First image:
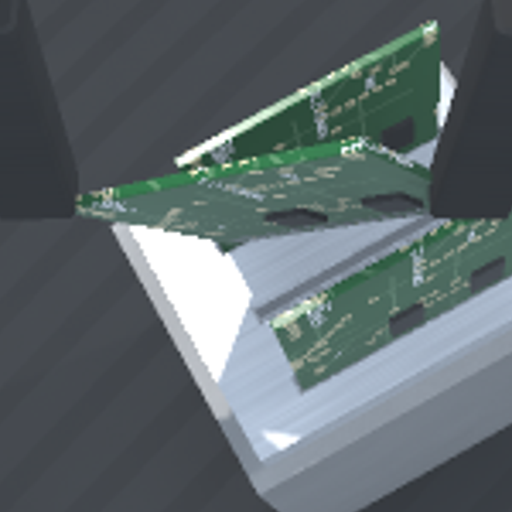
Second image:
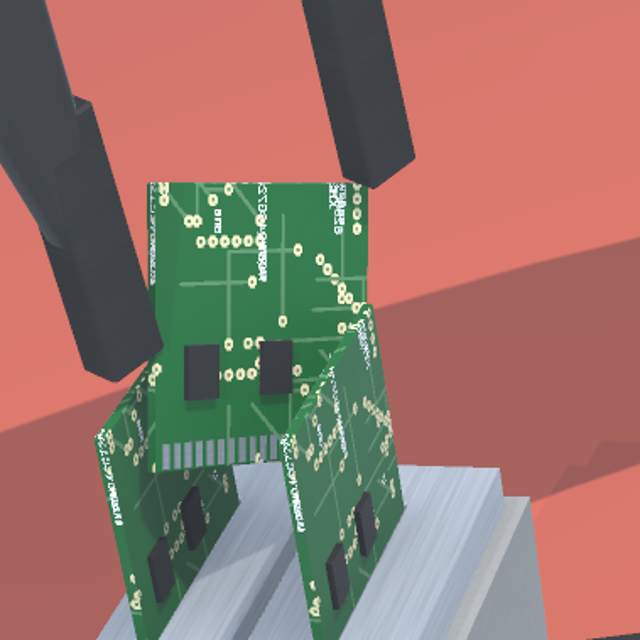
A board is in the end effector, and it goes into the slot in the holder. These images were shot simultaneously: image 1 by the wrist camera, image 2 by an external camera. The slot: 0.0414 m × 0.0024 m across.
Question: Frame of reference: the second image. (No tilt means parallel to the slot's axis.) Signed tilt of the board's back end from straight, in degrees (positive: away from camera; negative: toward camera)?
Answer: +23°
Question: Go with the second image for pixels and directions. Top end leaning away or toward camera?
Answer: away
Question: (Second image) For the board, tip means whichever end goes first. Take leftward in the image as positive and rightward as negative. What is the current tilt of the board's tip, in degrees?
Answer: 10°
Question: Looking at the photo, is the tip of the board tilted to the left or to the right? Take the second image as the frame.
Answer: To the left.
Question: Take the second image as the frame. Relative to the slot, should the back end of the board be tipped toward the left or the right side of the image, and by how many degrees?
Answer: Toward the left side, 10 degrees
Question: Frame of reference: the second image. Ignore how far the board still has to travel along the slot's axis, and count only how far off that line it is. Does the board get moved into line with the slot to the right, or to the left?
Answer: left
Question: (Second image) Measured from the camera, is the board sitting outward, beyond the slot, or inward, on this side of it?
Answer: Outward
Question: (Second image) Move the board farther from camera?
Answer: No
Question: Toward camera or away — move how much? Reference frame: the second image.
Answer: 2.1 mm toward the camera.
